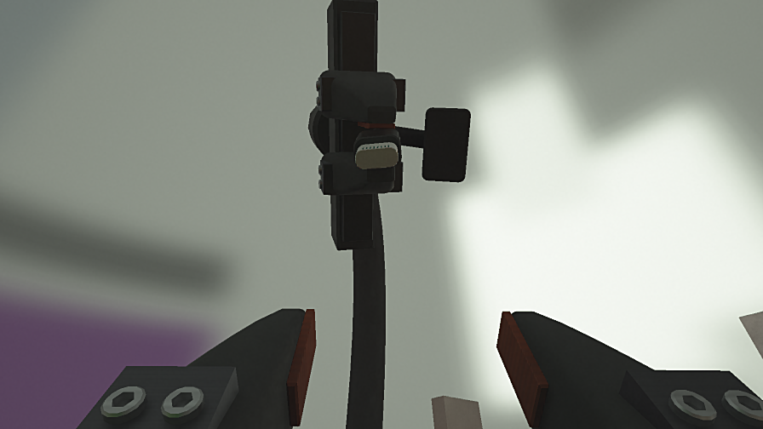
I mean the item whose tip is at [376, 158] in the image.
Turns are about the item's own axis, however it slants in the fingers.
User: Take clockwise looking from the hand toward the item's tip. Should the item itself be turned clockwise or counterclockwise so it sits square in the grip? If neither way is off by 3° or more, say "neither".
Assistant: Counterclockwise
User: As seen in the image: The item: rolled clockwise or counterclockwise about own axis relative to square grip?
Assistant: Counterclockwise
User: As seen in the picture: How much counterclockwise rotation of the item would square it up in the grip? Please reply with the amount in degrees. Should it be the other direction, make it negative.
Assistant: -6.3
